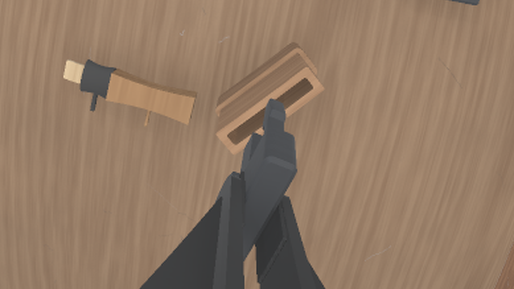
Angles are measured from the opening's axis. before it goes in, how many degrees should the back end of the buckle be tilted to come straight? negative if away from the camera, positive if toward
+4.5°
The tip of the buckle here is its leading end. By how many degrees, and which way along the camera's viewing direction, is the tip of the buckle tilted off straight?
4.5° toward the camera
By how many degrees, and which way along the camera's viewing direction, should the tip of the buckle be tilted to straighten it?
4.5° away from the camera
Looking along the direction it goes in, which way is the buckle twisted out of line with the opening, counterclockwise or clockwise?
It's twisted 27.9° counterclockwise out of line.
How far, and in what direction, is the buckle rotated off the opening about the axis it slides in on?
27.9 degrees counterclockwise
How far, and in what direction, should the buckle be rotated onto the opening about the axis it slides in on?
27.9 degrees clockwise
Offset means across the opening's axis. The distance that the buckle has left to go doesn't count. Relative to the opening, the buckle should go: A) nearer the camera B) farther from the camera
A
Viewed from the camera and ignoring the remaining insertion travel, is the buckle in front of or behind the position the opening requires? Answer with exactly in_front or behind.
behind
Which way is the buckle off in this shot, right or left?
It's off to the left.
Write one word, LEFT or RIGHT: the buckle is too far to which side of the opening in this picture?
LEFT
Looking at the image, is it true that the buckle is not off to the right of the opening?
Yes
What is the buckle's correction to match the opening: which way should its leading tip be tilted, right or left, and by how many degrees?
Left, 4.6 degrees
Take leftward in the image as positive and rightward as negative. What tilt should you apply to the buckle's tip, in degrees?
4.6°
